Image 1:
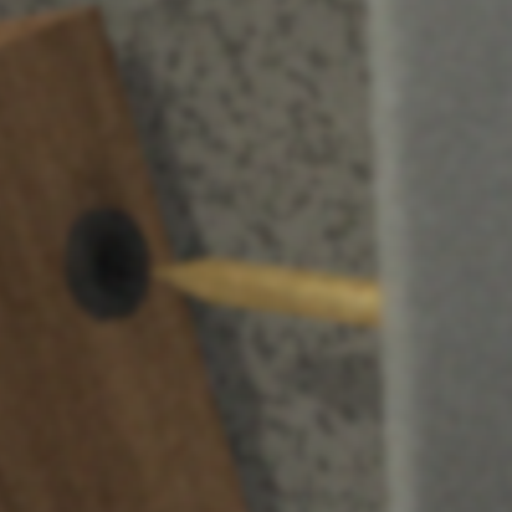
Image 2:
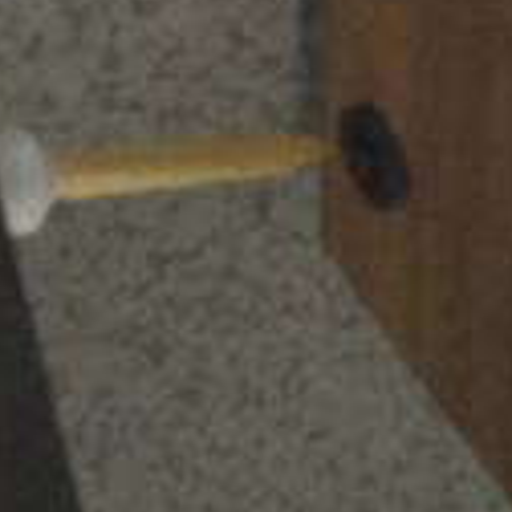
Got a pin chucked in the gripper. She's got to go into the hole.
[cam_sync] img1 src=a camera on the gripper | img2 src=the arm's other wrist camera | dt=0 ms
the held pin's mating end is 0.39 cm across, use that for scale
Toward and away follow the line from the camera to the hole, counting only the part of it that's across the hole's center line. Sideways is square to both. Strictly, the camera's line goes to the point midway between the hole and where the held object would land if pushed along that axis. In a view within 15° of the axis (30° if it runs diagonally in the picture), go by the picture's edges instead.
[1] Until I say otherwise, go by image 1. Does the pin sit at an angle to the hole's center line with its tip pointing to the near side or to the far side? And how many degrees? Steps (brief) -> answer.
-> If it were straight, the pin would be seen about 54° from end-on
It's seen about 59° from end-on
Its tail end leans 59 - 54 = 5° to the far side, so its tip points to the near side
So: near side, 5°

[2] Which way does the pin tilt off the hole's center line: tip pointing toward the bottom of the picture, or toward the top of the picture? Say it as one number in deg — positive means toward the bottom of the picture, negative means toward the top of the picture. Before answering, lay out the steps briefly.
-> Tip at x=155, y=271
20 mm back along its center line: x=367, y=302
If it were straight, that would be at x=358, y=249
The difference has a component of 53.7 px toward the bottom of the picture
At about 12.28 px/mm, that's 53.7 / 12.28 = 4.4 mm
Its tail end leans asin(4.4 / 20) = 13° that way, so its tip points toward the top of the picture
So: -13

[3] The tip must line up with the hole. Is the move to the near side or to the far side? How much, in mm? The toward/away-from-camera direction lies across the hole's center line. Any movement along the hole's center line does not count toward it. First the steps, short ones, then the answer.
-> Image 1: tip at x=155, y=271, hole at x=117, y=263
Image 2: tip at x=334, y=144, hole at x=365, y=160
Let g be the gap along the axis, d the offset away from image 1's camera, and s the offset downward in image 1
s ≈ 1.1 mm
In image 1 it looks 3.1 mm out along the axis: 0.8 g + 0.61 d = 3.1
In image 2 it looks -2.1 mm across the axis (down is positive): -0.91 d - 0.42 s = -2.1
Solving: g = 2.5 mm, d = 1.8 mm
So: near side, 1.8 mm
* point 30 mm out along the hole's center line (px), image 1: x=428, y=228
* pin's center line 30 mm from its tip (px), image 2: x=46, y=176
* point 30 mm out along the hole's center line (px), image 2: x=74, y=258
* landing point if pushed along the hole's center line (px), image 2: x=357, y=137
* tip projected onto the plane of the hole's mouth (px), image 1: x=131, y=274

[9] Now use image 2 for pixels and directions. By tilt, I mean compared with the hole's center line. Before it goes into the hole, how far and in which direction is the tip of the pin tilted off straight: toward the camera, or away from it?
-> 10° away from the camera

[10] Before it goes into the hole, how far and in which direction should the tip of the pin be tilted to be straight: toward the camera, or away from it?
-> 10° toward the camera

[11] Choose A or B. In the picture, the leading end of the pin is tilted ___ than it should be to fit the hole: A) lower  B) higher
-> A

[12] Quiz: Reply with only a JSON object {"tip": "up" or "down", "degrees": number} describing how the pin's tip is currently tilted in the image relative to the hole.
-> {"tip": "down", "degrees": 9}
